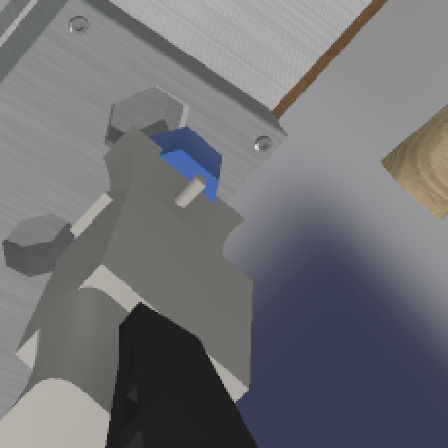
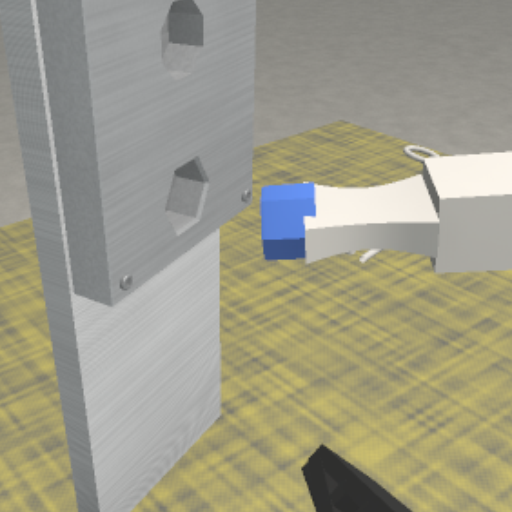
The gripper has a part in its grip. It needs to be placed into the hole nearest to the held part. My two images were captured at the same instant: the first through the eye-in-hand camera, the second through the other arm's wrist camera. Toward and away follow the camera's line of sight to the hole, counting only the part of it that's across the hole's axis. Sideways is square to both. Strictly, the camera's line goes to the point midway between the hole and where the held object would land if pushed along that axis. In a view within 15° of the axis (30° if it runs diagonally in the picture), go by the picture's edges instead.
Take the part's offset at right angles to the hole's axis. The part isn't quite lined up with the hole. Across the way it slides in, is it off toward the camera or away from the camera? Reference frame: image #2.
away

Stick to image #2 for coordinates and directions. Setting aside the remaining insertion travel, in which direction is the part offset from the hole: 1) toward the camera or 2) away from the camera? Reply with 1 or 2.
2

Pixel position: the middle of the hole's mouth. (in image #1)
[147, 124]

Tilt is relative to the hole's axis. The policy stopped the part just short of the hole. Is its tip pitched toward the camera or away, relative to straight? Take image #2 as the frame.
Its tip is pitched toward the camera.

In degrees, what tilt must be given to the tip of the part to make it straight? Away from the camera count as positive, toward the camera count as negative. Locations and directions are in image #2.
+22°

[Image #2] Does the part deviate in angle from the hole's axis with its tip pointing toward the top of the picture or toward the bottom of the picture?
Down

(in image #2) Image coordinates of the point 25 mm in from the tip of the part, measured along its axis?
[355, 218]

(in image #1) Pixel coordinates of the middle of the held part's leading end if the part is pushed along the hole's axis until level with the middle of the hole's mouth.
[150, 109]

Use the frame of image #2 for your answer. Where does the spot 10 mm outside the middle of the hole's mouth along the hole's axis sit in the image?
[217, 203]

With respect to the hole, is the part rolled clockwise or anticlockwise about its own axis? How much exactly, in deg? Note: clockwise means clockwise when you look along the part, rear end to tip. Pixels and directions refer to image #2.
1° anticlockwise

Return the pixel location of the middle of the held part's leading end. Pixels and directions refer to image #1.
[179, 166]

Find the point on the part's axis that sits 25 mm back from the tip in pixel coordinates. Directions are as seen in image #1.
[166, 217]

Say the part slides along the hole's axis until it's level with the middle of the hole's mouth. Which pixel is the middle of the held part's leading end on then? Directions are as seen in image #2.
[192, 206]

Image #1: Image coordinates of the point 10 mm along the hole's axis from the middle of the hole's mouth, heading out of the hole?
[158, 148]

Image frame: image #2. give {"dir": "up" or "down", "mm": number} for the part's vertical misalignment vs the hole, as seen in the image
{"dir": "down", "mm": 2}

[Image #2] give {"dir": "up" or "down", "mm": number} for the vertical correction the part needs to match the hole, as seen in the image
{"dir": "up", "mm": 2}

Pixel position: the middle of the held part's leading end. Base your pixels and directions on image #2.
[263, 223]

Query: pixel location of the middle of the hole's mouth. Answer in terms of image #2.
[187, 196]

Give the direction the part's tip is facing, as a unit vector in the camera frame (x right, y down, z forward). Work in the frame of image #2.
[-0.98, 0.03, 0.19]
